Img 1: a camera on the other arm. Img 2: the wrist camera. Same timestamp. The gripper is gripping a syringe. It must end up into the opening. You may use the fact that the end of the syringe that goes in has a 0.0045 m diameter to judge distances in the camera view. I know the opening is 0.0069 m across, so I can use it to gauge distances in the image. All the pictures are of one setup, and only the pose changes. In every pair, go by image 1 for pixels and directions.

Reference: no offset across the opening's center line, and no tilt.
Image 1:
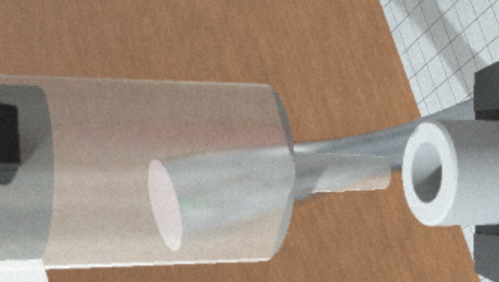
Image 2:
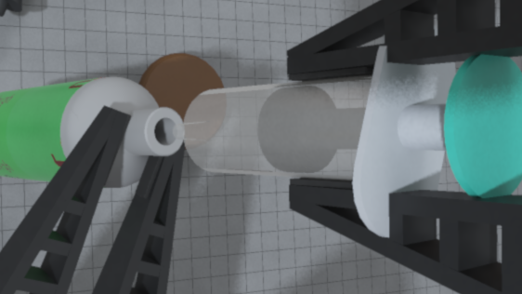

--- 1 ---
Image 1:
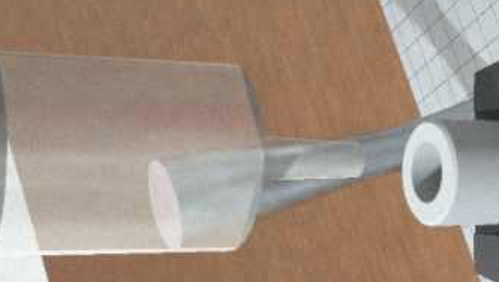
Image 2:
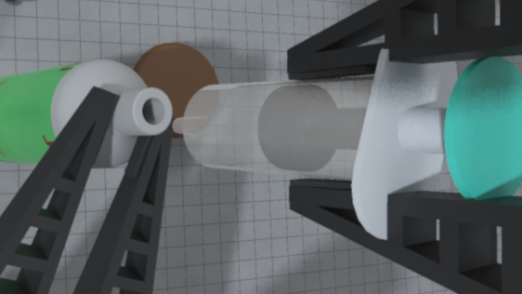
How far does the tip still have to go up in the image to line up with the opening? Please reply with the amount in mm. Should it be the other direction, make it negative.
-1
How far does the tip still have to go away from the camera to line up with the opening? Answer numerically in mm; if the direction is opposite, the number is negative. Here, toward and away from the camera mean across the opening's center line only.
4
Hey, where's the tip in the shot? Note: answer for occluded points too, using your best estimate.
x=357, y=159

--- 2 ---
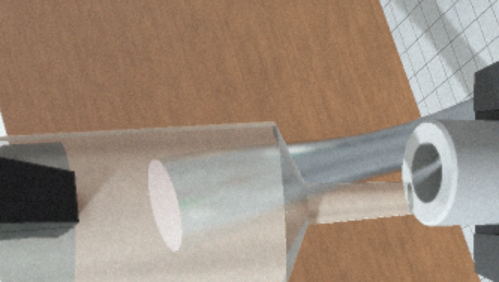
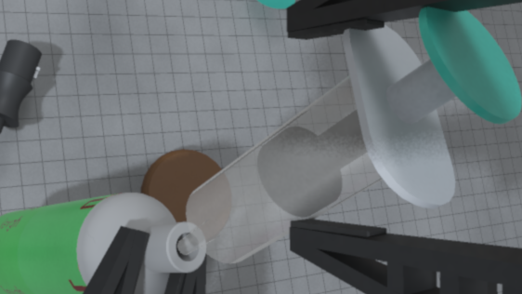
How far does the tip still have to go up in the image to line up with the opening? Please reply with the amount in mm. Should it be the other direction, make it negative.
3
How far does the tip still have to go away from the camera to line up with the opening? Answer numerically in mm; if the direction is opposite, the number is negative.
1
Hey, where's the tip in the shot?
x=410, y=198

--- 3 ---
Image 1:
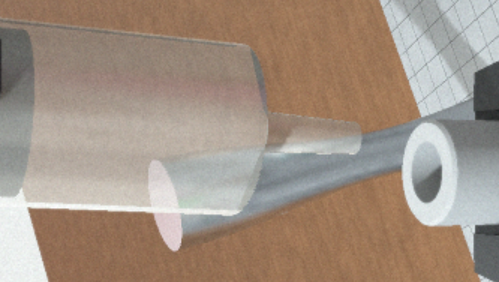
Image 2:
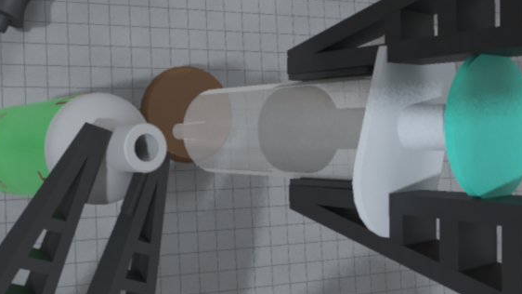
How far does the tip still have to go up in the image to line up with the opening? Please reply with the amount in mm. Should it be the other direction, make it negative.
-4
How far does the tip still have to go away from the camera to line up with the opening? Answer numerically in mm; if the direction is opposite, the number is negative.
-5
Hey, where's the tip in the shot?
x=354, y=138

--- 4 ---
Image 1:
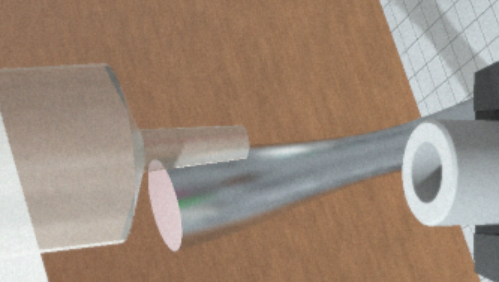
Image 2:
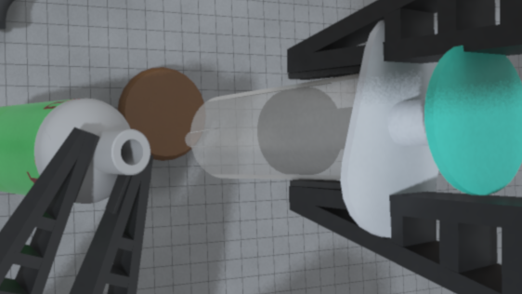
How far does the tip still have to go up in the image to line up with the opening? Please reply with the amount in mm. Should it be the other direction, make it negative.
-3
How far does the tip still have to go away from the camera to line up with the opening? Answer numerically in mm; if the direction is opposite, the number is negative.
-5
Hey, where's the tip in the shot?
x=243, y=141
